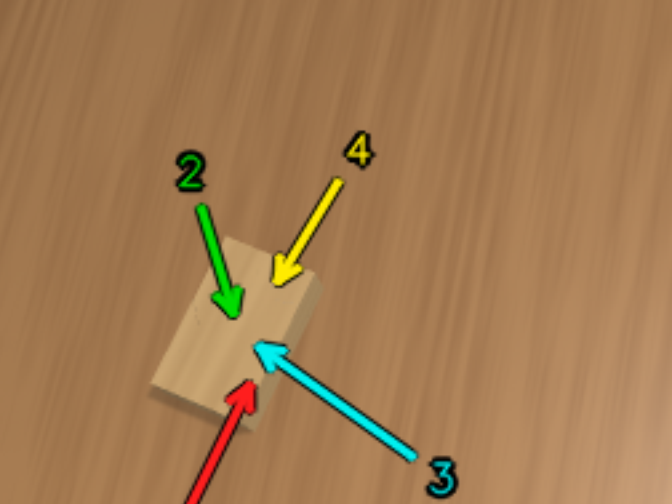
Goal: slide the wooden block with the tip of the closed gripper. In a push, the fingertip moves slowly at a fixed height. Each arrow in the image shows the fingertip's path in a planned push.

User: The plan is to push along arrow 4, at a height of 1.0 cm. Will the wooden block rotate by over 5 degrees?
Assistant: No.
